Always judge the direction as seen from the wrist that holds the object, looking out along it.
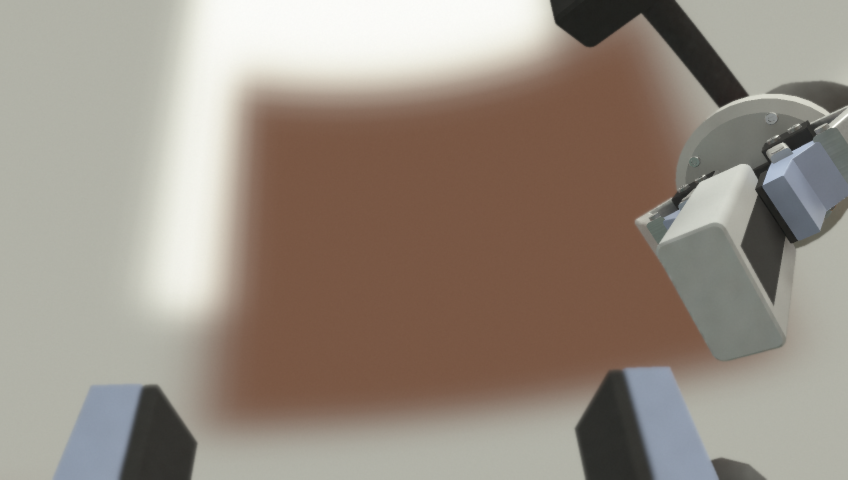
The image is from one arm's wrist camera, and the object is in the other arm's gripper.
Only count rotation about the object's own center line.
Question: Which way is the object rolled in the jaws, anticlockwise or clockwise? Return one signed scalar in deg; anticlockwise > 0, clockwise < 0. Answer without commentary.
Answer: 4
